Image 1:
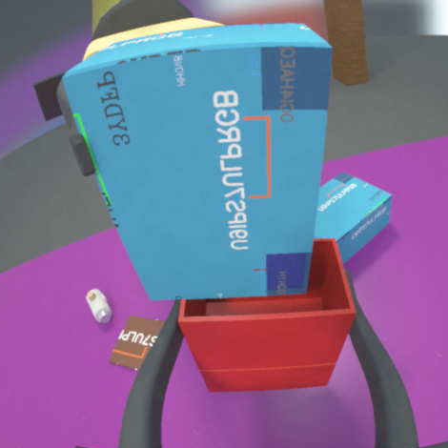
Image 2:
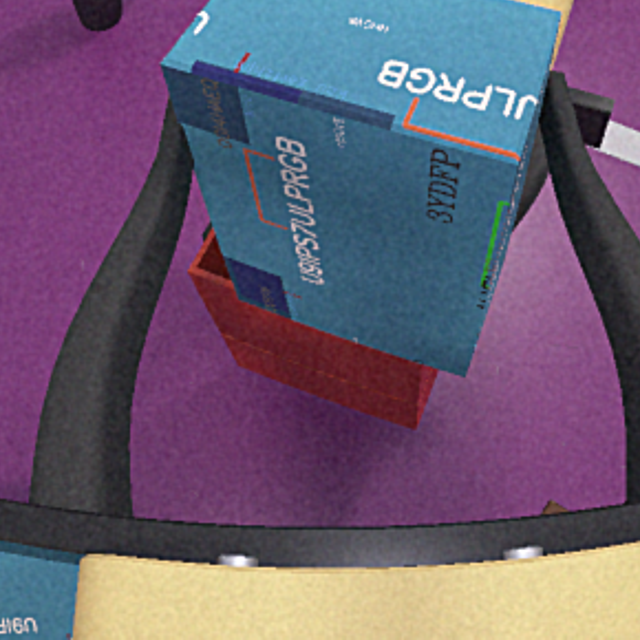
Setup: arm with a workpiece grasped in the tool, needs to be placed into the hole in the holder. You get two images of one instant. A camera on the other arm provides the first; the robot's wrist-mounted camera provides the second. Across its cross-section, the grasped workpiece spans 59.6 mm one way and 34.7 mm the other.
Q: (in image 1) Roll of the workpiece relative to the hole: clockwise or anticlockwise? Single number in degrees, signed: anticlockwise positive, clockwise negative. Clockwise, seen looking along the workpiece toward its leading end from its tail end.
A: 0

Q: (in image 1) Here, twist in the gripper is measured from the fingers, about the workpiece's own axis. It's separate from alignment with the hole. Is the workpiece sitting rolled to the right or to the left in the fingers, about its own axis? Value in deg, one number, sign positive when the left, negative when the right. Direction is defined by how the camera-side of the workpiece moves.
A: 22

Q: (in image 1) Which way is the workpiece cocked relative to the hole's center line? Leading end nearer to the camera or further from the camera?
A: Further

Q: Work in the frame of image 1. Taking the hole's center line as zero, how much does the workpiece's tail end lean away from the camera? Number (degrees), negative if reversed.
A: -2

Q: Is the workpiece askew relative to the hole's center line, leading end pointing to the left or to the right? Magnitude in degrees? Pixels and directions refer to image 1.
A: 1 degree right

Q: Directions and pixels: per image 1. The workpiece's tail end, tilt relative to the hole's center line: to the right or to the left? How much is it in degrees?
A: 1 degree left

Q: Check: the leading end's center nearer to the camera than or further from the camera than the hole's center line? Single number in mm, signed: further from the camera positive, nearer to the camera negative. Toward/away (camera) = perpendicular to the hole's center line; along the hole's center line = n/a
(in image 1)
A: 7

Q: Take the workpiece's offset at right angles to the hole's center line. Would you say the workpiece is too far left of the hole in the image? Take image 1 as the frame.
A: Yes
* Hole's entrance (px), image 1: (264, 275)
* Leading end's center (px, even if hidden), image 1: (227, 263)
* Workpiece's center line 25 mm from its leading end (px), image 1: (220, 217)
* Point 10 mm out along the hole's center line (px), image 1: (264, 258)
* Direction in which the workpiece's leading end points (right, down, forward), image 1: [0.02, 0.66, 0.75]
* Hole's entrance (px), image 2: (329, 247)
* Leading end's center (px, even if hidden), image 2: (373, 283)
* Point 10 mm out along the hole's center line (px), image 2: (326, 229)
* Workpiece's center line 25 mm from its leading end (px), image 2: (372, 232)
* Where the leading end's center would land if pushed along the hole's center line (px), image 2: (373, 284)
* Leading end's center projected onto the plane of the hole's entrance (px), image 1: (227, 265)

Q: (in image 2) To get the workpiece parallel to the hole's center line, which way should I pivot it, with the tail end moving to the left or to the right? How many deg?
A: 1 degree left

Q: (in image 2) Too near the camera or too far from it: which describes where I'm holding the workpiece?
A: Too near the camera.

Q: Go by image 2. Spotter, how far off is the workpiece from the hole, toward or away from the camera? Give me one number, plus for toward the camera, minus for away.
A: +12 mm
